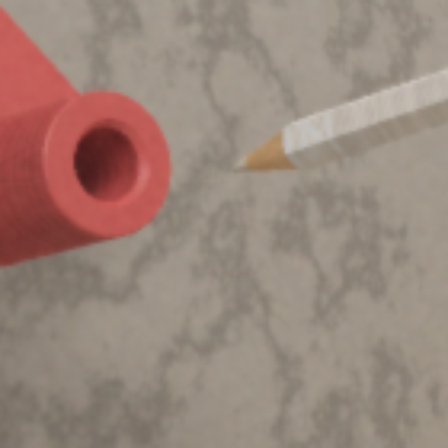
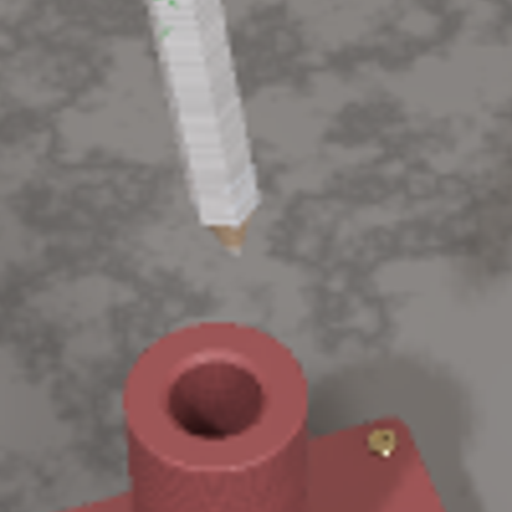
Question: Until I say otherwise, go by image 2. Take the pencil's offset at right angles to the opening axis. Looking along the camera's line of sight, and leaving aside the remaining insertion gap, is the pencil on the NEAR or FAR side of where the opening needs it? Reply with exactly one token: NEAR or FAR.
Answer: FAR

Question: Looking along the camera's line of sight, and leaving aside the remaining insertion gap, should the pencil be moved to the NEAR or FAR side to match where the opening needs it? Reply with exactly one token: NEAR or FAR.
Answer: NEAR

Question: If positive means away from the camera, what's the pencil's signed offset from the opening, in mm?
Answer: +6.2 mm

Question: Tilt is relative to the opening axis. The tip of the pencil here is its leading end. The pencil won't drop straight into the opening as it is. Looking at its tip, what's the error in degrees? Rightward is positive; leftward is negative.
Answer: +6°

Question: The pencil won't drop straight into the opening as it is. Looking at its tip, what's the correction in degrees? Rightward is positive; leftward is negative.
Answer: -6°

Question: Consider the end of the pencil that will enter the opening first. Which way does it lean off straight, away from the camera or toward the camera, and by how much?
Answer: Away from the camera, 2°

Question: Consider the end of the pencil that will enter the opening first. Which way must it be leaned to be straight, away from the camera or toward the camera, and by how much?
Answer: Toward the camera, 2°

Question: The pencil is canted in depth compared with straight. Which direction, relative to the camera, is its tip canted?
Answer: Away from the camera

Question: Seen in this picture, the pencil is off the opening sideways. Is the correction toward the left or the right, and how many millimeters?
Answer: Toward the left, 3.9 mm

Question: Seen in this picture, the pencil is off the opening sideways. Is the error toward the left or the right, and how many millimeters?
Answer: Toward the right, 3.9 mm
